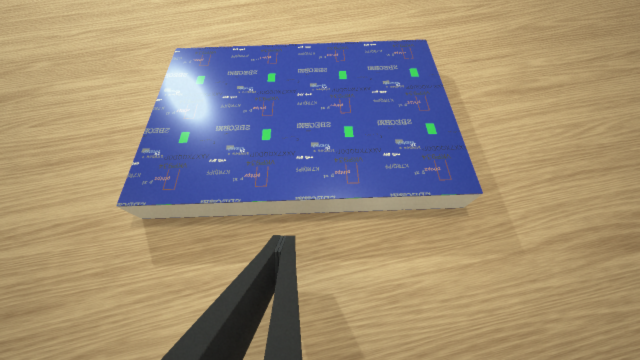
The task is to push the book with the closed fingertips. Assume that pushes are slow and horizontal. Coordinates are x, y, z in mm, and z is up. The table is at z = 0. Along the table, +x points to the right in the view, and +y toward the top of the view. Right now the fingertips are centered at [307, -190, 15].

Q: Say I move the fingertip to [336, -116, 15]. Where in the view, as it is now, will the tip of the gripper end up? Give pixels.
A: [331, 145]

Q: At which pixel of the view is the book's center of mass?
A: [301, 118]

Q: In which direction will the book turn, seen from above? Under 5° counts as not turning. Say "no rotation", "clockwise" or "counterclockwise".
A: counterclockwise
